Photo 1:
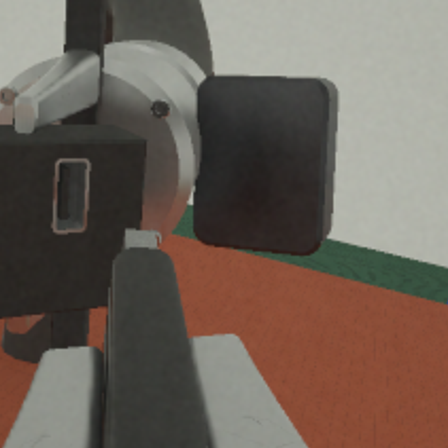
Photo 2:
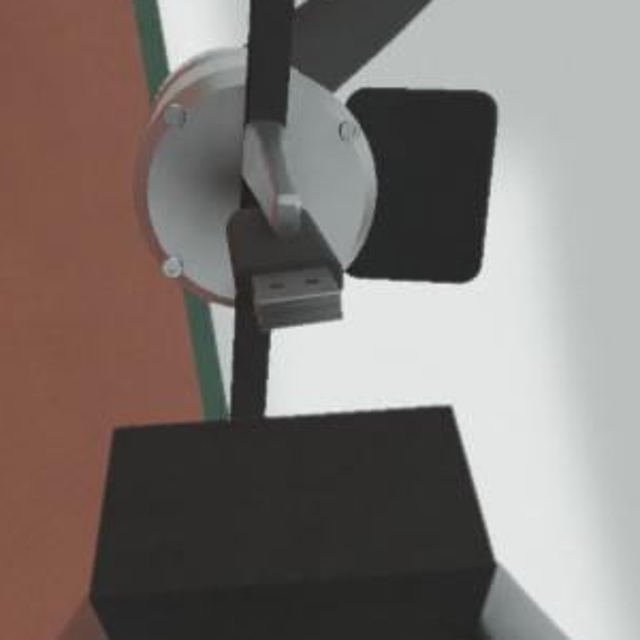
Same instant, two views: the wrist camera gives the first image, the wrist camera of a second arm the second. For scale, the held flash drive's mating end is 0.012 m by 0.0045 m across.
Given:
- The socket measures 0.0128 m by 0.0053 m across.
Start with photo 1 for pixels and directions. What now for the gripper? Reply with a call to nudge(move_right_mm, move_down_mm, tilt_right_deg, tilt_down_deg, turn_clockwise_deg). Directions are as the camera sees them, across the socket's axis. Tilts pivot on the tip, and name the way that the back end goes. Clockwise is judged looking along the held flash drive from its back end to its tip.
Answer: nudge(0.1, -3.0, 21, -3, -2)
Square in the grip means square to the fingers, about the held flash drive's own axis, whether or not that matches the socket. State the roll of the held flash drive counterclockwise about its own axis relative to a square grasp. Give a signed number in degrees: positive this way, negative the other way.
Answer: -10
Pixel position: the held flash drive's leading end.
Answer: (135, 267)
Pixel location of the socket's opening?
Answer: (71, 195)
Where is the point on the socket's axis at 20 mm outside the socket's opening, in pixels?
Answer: (109, 227)
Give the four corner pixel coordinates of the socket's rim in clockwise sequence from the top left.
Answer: (58, 161), (86, 161), (83, 228), (55, 230)
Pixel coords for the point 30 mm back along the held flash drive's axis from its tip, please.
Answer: (144, 386)
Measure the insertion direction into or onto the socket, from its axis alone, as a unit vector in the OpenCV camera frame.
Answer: [-0.42, -0.19, 0.88]
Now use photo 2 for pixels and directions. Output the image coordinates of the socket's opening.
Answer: (345, 492)
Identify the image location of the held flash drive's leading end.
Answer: (301, 312)
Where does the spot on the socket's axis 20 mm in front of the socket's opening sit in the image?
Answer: (329, 365)
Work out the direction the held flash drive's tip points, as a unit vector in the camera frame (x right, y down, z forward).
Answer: [0.16, 0.41, -0.90]
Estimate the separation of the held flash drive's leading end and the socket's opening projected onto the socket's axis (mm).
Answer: 30.7 mm
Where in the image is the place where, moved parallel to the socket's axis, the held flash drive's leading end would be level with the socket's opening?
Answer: (319, 493)
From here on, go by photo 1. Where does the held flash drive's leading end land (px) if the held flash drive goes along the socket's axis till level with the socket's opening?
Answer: (70, 211)
